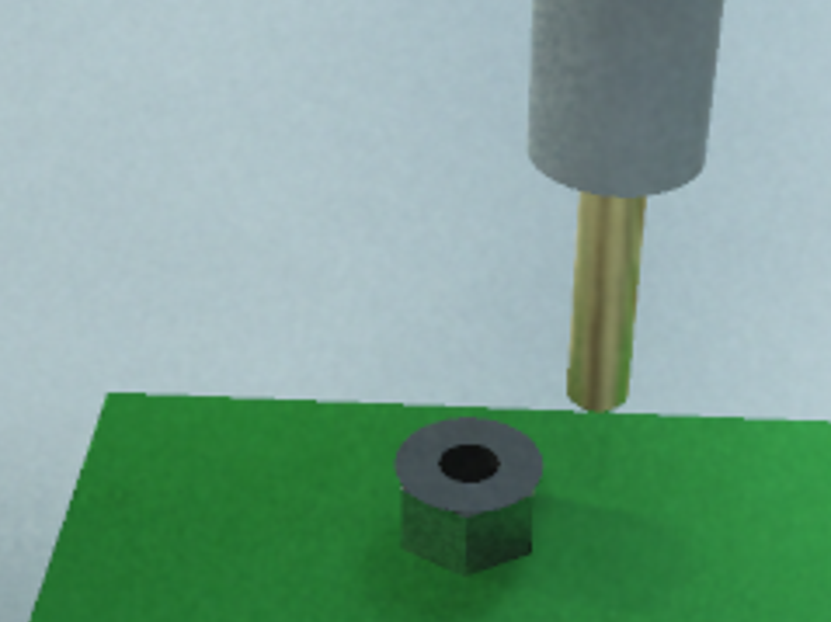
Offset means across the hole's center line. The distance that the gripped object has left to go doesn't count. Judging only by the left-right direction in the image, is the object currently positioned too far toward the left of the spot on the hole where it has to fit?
No

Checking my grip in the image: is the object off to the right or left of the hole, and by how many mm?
Right, 8.3 mm

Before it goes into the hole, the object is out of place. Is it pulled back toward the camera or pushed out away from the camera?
Pulled back

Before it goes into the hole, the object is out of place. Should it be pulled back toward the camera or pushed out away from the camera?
Pushed out

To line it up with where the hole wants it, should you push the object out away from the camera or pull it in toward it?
Push out
